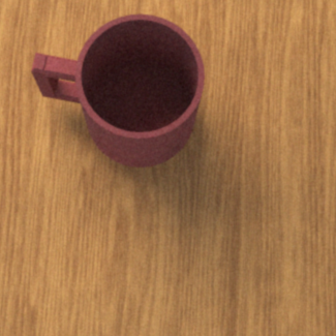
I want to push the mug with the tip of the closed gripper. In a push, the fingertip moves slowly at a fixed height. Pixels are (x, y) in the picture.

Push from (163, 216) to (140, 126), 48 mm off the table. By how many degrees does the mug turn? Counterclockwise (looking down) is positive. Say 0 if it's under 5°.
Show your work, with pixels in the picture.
In the picture, it goes mostly up.
The center of mass is at (130, 96).
The push's line passes through the center of mass.
Pushing up, through the center of mass, slides it with almost no turn.
Answer: 0
